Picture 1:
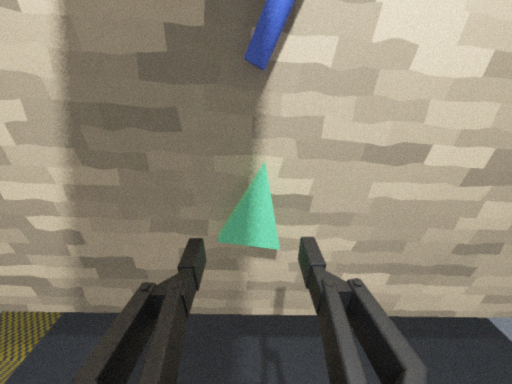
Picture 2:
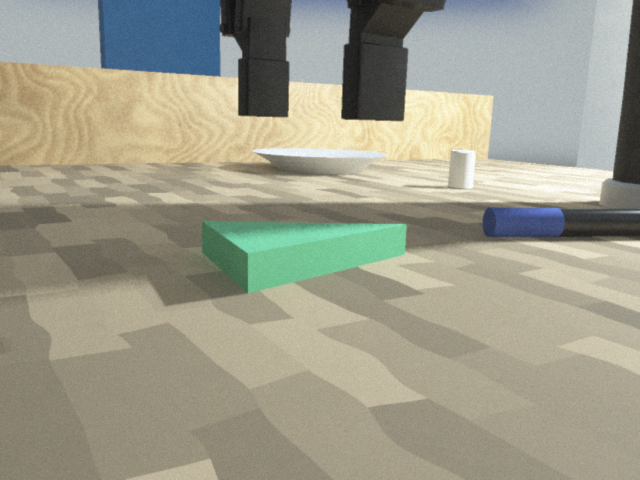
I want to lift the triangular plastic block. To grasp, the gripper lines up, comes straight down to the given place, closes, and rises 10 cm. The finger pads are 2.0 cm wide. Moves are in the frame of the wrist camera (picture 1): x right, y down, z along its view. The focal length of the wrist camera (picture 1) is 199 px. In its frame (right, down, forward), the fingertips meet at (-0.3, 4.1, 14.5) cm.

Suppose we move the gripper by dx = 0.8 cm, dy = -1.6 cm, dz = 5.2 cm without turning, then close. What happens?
A finger hits the triangular plastic block on the way in.

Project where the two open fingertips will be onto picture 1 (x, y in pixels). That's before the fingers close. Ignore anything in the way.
(226, 218) and (295, 217)

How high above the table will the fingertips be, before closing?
0.8 cm

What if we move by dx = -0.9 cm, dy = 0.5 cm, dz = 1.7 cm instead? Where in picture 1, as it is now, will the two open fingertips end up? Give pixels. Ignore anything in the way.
(200, 250) and (283, 248)

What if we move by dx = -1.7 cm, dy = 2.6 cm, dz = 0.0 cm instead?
(181, 286) and (275, 284)
